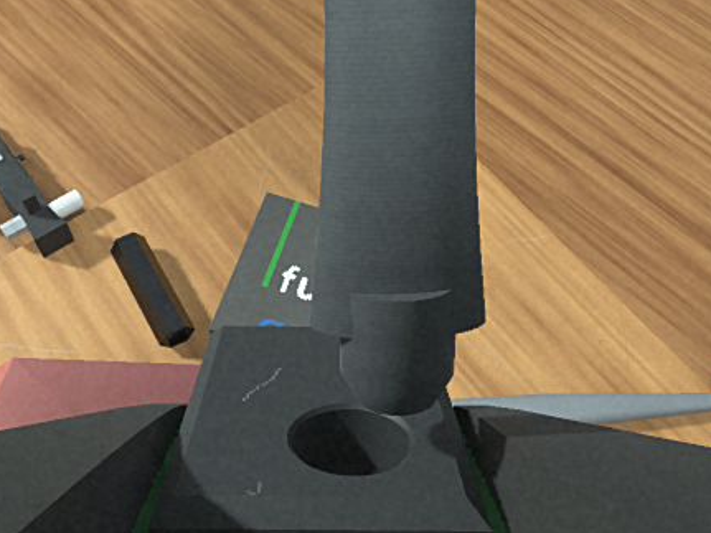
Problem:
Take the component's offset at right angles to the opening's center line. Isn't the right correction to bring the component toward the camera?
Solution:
No
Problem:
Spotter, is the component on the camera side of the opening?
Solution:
Yes
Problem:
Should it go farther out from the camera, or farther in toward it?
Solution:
Farther out from the camera, 1.3 mm.
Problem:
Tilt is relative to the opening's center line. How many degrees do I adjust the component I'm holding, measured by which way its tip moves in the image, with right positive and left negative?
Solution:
-2°
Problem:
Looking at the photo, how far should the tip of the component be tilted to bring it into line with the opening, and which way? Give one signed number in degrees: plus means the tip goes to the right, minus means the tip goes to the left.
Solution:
-2°
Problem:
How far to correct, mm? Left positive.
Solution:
3.1 mm
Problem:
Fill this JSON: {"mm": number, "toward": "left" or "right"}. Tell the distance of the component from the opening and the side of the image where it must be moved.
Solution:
{"mm": 3.1, "toward": "left"}
